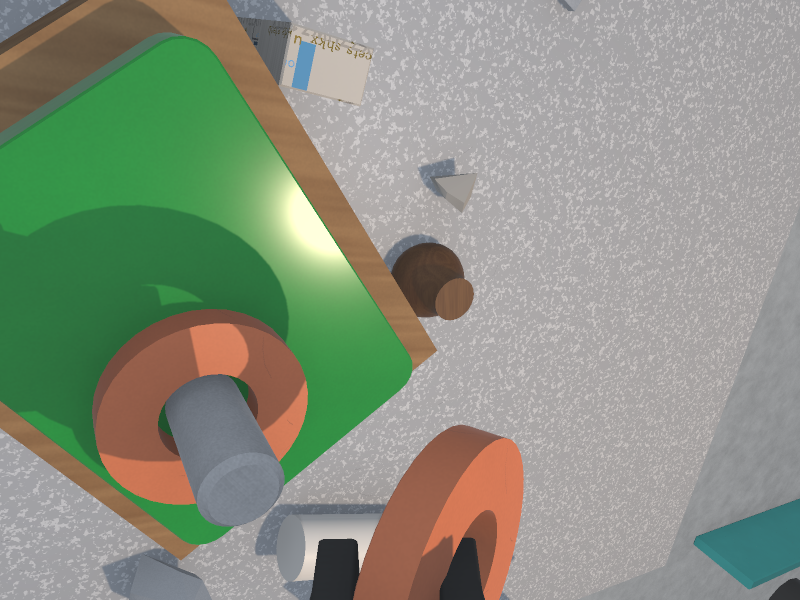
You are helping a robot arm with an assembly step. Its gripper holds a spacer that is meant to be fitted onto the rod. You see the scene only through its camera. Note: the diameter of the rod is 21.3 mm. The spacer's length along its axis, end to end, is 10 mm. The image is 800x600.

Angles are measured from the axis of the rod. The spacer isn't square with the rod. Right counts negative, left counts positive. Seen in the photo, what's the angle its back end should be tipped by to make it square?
29°
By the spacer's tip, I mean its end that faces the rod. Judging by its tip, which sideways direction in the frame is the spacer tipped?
Left
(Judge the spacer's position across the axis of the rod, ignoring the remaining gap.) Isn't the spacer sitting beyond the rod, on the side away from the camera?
Yes
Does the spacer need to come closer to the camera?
Yes.
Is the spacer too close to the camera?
No.
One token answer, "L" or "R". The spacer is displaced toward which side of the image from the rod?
R
